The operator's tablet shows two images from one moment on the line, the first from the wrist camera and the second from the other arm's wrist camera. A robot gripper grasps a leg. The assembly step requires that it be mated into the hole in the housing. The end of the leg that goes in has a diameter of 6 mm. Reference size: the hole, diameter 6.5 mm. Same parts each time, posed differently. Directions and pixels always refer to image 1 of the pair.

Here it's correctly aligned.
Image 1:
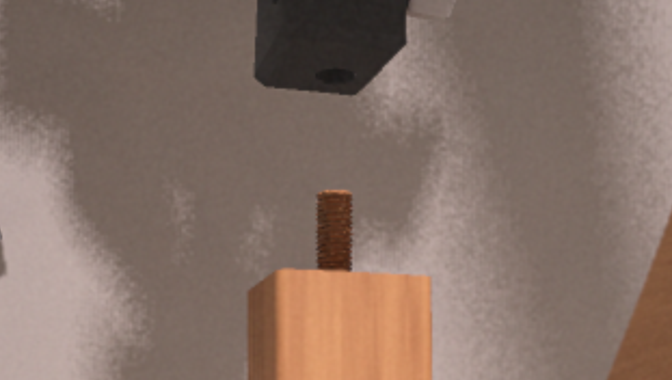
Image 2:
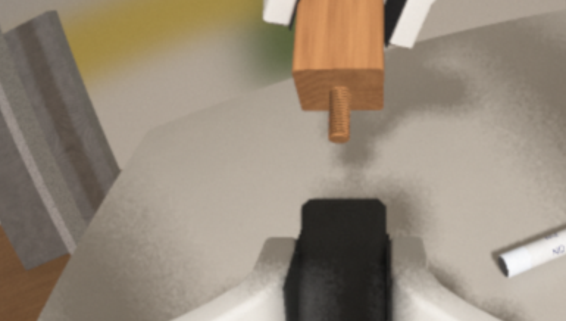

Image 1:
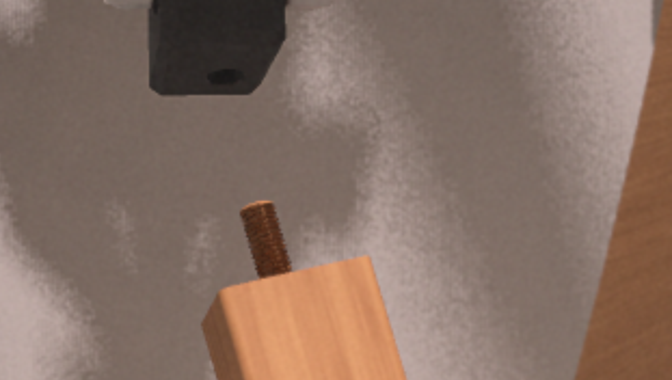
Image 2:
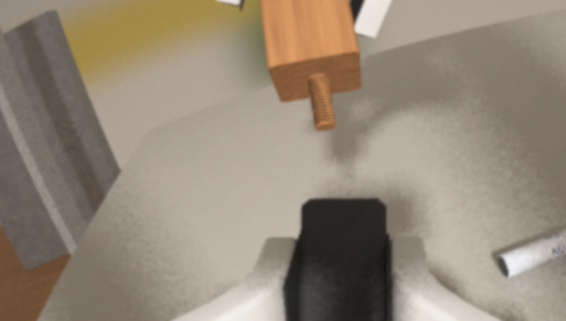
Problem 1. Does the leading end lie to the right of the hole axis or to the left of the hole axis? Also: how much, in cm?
Right, 0.37 cm
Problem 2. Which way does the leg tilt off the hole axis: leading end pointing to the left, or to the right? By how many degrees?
Left, 10.9°
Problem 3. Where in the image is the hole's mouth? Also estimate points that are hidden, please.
(225, 77)
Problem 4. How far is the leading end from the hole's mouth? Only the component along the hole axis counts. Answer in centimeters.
2.40 cm

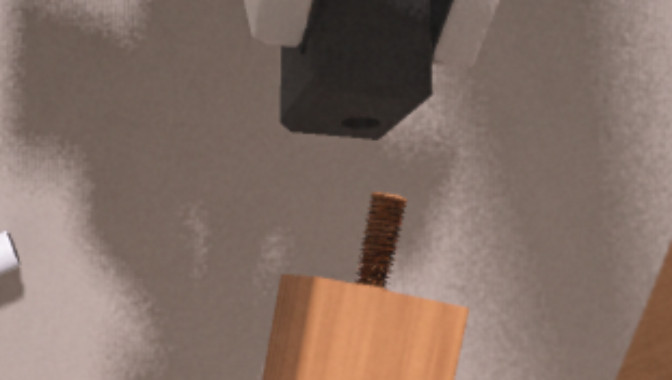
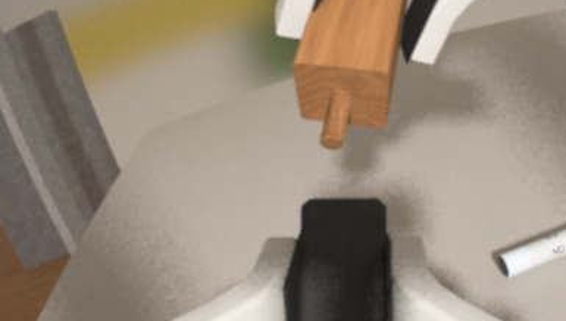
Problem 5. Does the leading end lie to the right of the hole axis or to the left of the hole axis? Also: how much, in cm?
Right, 0.46 cm
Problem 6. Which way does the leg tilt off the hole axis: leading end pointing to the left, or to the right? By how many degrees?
Right, 11.5°
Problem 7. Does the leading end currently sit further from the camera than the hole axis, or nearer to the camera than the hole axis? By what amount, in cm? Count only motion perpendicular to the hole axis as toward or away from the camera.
Nearer, 0.89 cm
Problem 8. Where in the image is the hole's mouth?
(360, 124)
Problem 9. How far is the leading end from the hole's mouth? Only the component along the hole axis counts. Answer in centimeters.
1.52 cm

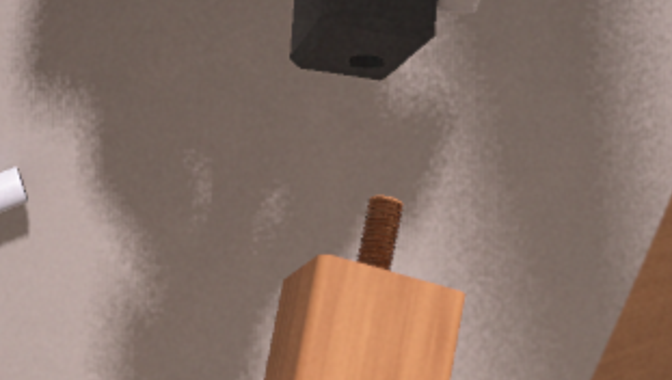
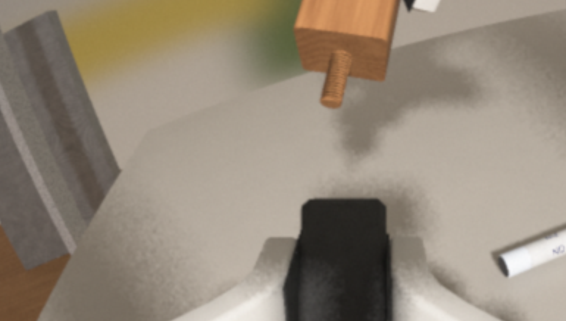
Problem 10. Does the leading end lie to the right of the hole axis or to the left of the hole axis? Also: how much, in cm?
Right, 0.44 cm
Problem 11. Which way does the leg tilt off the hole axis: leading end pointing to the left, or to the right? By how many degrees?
Right, 8.6°
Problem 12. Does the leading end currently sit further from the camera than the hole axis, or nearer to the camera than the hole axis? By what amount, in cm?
Nearer, 0.61 cm
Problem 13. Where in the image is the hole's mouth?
(366, 62)
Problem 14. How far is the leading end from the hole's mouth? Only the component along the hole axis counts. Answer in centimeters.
2.78 cm
